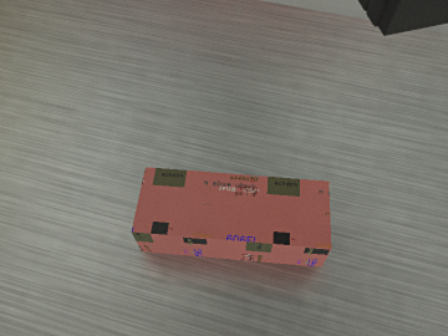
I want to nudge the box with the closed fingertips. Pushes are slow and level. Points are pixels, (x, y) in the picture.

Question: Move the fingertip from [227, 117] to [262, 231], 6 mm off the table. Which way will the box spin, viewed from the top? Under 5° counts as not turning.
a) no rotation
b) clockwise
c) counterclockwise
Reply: b

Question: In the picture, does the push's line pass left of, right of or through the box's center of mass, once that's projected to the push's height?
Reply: Right of it

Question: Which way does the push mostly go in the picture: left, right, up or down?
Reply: down
